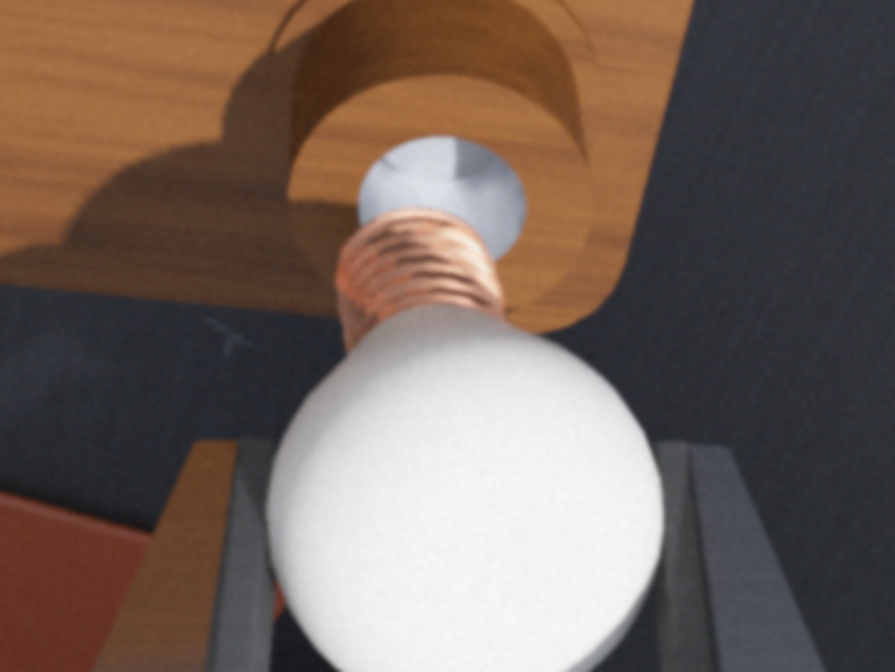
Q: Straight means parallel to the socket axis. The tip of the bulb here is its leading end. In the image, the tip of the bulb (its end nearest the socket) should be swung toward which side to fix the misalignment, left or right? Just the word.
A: right
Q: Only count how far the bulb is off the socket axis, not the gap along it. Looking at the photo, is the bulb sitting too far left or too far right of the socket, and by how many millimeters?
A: Too far left, 2.4 mm
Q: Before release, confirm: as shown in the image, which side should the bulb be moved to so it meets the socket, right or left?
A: Right
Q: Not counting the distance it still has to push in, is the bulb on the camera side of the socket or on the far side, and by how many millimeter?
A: On the far side, 3.9 mm.
